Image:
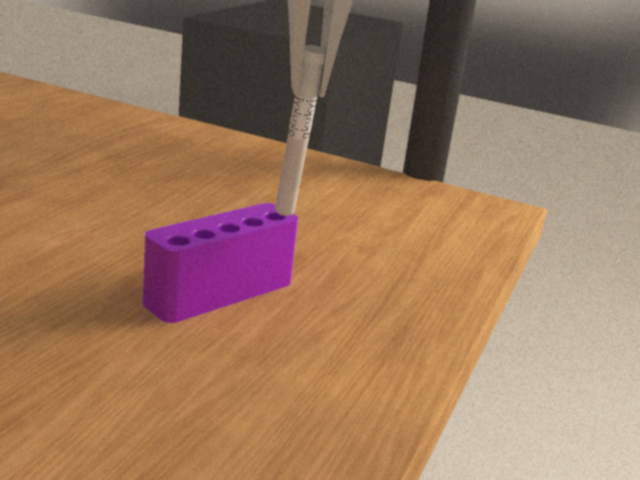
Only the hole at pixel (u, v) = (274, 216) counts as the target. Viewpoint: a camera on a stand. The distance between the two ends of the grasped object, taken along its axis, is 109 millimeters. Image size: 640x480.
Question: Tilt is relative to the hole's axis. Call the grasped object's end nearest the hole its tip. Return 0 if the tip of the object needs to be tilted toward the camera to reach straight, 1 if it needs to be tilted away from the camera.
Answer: 0
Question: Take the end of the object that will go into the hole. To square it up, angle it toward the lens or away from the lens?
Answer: Toward the lens
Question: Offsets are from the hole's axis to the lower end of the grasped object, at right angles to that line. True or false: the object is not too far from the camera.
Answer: True
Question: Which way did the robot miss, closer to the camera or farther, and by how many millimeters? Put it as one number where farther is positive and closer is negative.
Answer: -32.6 mm
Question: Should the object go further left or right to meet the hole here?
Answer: left
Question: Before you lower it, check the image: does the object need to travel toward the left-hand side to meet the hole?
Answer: Yes
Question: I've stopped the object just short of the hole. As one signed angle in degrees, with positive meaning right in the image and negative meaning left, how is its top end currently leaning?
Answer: 4°
